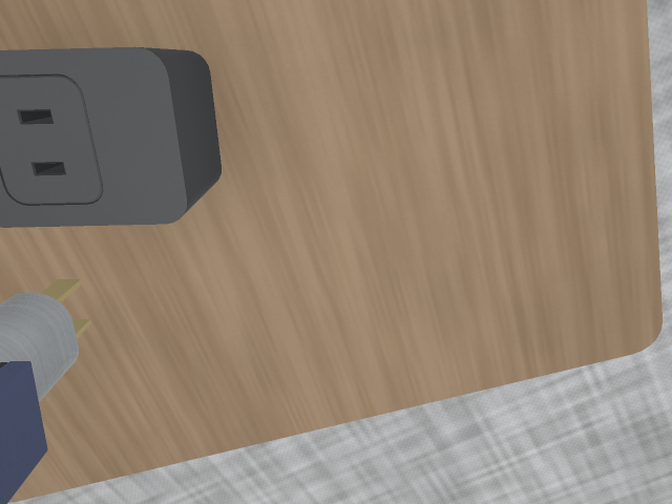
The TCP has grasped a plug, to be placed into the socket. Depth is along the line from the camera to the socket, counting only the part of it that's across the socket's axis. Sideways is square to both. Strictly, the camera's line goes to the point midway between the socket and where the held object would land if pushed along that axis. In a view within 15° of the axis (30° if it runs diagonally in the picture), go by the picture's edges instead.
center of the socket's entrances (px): (42, 143)
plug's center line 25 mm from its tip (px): (20, 351)
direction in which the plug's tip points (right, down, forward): [0.00, -0.38, 0.93]
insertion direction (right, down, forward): [0.00, -0.38, 0.93]
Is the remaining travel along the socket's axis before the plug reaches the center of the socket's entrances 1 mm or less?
yes
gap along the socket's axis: 0 mm
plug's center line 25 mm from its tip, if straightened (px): (20, 351)
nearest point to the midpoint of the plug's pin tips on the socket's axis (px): (41, 143)
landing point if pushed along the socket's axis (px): (76, 300)
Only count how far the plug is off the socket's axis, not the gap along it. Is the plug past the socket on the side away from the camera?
Yes
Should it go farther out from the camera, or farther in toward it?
Farther in toward the camera, 22 mm.
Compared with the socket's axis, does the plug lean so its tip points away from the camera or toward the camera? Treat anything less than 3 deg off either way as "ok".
ok
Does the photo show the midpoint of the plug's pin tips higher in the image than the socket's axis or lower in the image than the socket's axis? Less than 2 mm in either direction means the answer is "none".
lower
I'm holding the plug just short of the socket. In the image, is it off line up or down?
down
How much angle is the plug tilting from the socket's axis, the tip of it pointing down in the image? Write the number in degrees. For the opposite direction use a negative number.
0
